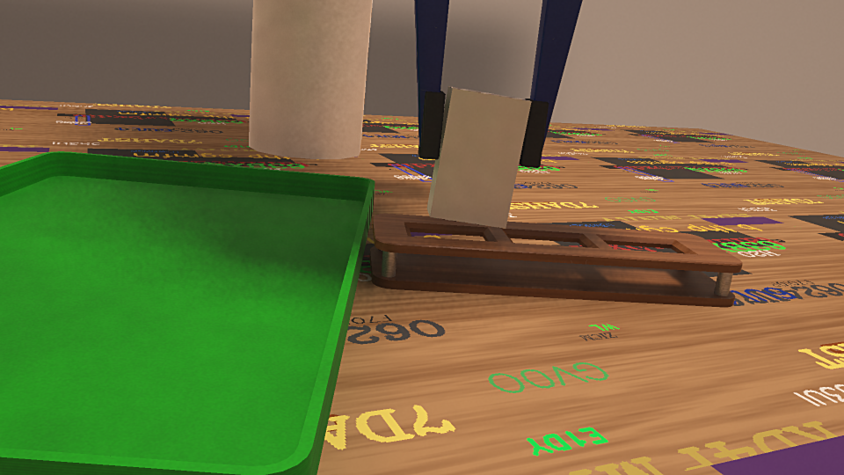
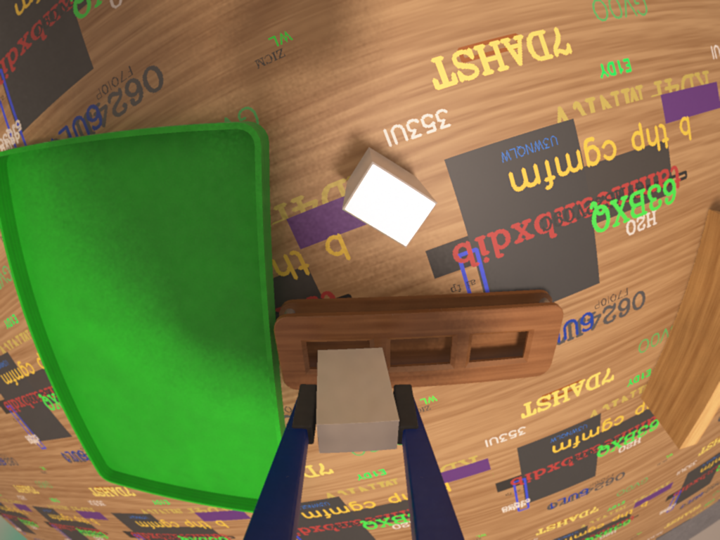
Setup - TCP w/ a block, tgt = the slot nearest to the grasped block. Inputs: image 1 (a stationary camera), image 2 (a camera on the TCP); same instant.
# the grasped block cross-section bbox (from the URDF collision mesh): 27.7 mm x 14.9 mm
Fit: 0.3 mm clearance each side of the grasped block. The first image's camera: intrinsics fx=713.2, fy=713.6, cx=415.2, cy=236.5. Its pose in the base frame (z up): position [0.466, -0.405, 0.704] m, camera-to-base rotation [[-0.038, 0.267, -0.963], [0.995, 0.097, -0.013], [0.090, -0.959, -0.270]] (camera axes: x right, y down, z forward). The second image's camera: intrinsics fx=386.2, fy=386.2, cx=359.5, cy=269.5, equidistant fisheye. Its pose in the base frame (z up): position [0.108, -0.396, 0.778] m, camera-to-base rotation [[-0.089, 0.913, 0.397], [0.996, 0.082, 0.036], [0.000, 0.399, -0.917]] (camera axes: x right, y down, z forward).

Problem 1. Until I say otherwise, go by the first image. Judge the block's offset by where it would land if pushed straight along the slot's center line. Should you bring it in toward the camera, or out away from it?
In toward the camera
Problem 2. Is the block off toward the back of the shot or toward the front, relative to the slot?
Toward the back
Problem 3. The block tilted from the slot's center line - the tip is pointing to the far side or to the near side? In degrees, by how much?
2.5° to the near side
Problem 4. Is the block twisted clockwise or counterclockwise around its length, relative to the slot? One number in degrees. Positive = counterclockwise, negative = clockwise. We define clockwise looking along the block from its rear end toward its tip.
-2.1
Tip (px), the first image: (465, 218)
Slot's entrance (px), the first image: (449, 231)
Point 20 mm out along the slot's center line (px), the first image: (455, 178)
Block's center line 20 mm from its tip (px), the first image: (475, 165)
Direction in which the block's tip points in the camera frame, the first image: [-0.17, 0.96, 0.23]
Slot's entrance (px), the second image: (338, 357)
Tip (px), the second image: (350, 363)
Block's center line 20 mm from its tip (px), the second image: (353, 391)
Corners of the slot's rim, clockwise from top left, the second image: (305, 343), (369, 342), (370, 370), (309, 371)
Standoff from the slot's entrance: 5.2 mm
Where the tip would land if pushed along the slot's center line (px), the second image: (350, 356)
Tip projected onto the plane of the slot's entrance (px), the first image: (463, 232)
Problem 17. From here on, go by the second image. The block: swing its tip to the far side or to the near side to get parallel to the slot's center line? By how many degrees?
2.2° to the near side
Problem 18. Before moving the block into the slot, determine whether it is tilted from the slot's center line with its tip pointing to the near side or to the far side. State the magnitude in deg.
2.2° to the far side
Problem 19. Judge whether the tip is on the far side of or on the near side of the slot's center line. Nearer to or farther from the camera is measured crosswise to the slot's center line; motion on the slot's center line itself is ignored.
Near side
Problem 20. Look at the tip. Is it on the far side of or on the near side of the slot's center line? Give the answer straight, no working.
Near side
